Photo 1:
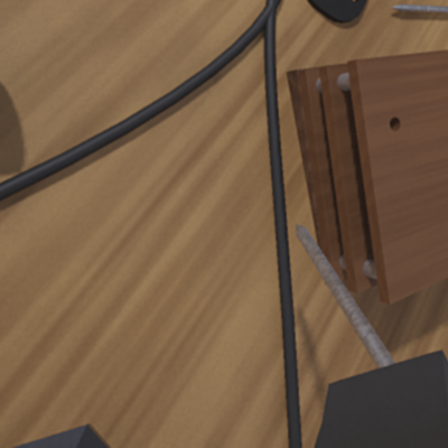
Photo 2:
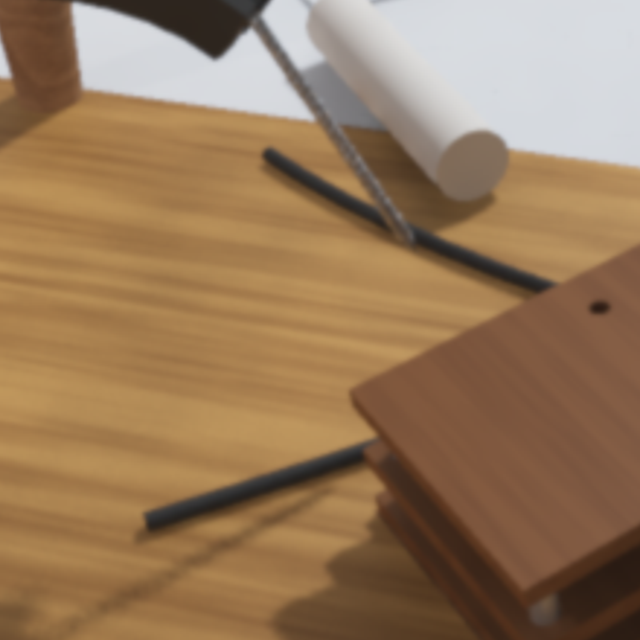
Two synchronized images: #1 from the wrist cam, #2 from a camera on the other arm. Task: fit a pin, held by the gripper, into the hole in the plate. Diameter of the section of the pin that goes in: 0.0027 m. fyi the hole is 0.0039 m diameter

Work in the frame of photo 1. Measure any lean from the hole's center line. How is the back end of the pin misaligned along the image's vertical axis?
Tilted down
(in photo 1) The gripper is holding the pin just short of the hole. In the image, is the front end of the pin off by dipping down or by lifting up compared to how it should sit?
up
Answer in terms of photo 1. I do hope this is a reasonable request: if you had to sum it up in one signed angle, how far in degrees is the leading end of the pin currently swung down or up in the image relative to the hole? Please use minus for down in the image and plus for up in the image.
+19°
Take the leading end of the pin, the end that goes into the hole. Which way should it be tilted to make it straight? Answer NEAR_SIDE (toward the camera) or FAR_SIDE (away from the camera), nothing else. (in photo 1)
NEAR_SIDE
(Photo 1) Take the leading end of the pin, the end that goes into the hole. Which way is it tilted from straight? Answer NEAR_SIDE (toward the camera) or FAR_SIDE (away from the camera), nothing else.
FAR_SIDE
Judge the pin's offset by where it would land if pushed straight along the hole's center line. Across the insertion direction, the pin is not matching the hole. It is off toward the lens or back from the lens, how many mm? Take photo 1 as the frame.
Toward the lens, 29.3 mm.
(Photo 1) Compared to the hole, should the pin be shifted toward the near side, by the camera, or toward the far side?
Toward the far side, 29.3 mm.
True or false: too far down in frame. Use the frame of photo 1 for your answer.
True
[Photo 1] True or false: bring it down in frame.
False
